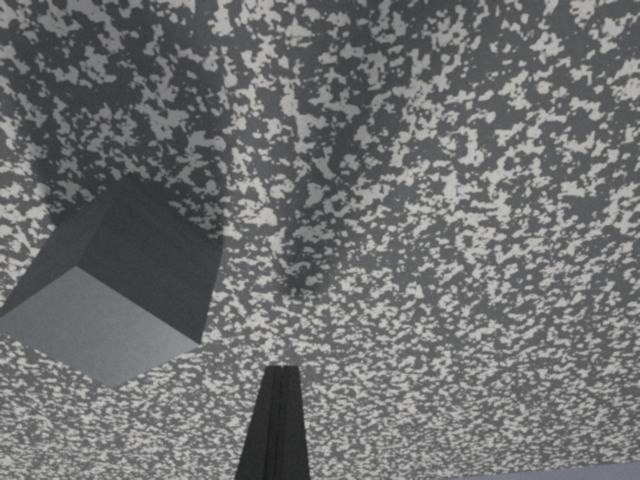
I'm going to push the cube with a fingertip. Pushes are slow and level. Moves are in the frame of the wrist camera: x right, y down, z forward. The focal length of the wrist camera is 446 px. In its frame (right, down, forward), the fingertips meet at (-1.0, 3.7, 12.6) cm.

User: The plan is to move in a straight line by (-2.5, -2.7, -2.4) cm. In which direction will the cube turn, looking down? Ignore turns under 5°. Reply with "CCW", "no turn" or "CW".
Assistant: CCW
